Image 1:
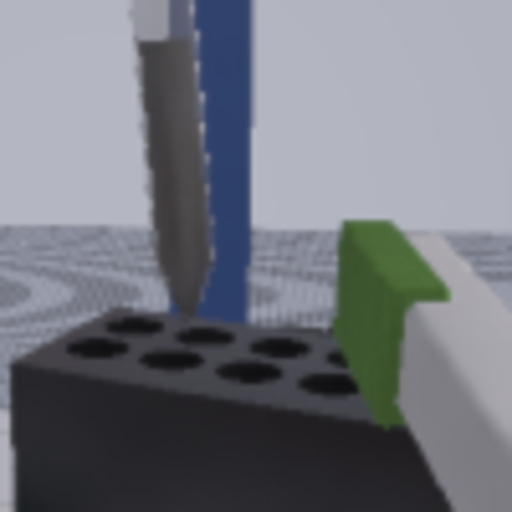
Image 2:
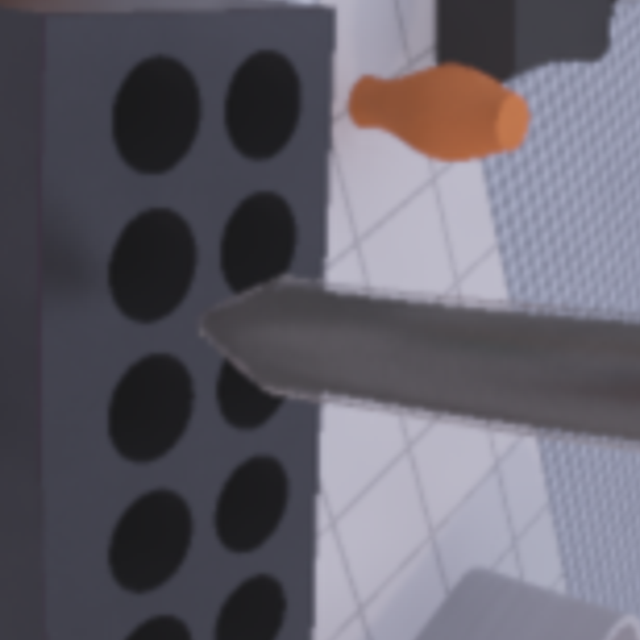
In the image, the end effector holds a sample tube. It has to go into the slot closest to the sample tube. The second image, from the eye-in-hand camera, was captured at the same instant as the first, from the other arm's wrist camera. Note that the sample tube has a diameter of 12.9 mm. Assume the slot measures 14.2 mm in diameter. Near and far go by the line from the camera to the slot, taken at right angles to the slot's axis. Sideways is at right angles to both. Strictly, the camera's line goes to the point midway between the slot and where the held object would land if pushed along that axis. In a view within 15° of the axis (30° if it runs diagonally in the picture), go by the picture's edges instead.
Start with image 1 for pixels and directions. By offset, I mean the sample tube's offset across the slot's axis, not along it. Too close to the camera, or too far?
Too close.
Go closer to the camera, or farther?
Farther.
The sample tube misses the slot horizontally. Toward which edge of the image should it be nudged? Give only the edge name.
left
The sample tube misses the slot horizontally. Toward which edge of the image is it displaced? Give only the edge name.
right
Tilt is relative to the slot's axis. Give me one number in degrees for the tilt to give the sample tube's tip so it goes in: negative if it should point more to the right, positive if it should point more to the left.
+5.1°
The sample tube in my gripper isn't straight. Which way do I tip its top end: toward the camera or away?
Toward the camera.
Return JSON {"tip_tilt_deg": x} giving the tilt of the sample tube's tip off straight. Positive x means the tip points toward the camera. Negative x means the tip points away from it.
{"tip_tilt_deg": 3.1}
